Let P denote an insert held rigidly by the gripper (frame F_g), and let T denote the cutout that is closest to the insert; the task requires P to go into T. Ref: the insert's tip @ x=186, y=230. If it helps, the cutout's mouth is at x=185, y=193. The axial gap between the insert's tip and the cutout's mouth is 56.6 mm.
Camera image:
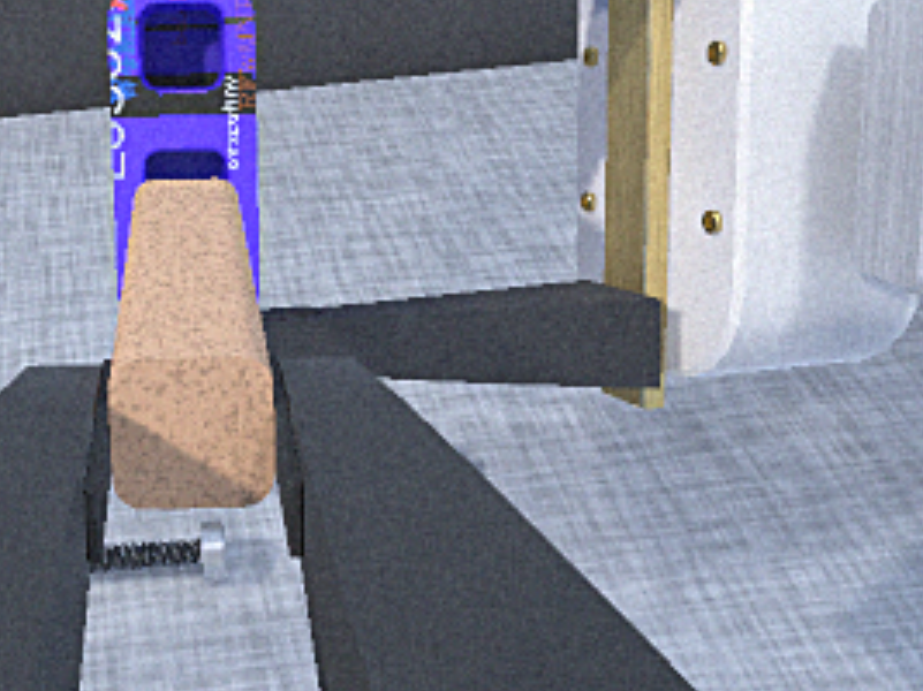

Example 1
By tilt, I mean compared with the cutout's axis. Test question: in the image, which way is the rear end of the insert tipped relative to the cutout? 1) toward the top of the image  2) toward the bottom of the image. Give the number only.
2

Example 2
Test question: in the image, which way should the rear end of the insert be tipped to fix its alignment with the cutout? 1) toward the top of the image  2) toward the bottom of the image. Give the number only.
1

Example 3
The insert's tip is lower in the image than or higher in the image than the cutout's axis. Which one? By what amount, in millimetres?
0 mm
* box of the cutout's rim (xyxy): [141, 149, 229, 236]
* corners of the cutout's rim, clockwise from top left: x=141, y=151, x=227, y=149, x=229, y=234, x=144, y=236
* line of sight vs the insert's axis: 15°
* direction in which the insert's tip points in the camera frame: [-0.01, -0.28, 0.96]
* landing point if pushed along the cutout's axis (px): x=185, y=193
